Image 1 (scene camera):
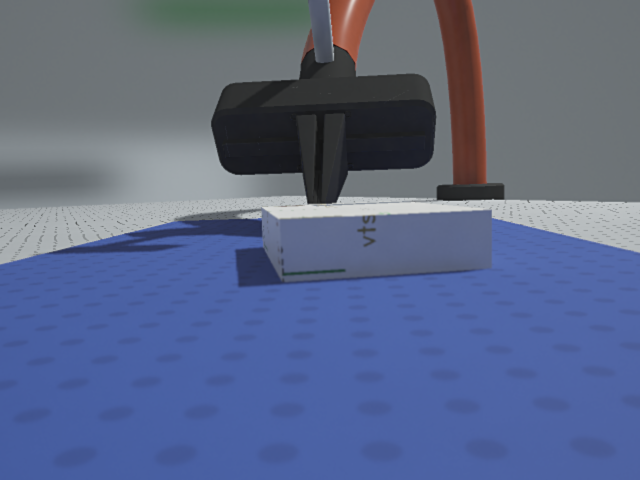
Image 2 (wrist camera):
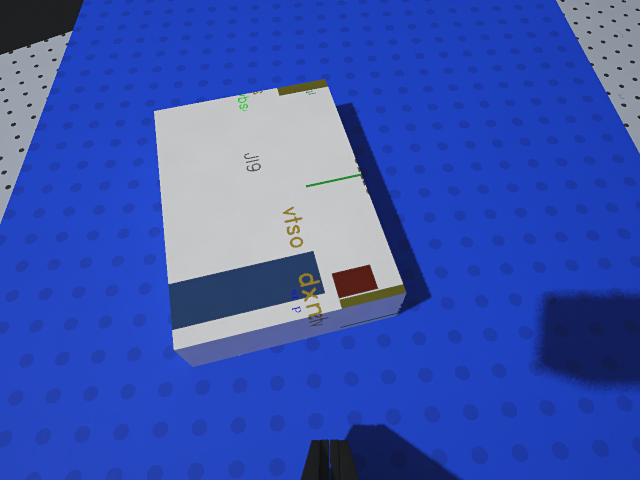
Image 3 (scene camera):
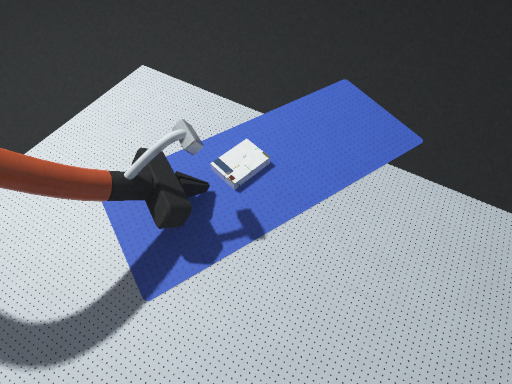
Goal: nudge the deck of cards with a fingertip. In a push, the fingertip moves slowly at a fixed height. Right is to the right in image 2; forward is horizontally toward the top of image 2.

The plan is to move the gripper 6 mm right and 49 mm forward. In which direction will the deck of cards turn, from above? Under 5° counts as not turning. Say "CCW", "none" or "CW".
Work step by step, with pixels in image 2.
The push goes from (329, 460) to (347, 288).
In image 2, it goes mostly up.
The center of mass is at (266, 205).
The push's line passes right of the center of mass.
Pushing up, right of the center of mass, turns it counterclockwise.
Answer: CCW
